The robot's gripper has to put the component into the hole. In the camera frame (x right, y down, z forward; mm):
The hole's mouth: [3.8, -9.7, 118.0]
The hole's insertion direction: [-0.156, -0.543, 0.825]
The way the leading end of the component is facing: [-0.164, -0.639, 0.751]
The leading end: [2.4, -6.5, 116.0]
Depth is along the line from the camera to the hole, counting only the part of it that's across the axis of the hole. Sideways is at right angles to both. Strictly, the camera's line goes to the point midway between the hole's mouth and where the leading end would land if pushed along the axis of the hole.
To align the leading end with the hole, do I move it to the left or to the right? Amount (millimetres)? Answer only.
Right, 2.3 mm

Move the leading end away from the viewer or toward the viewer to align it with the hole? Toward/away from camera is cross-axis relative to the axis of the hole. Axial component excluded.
Toward

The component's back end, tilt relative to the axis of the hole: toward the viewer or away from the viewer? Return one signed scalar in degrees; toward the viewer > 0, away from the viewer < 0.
-7
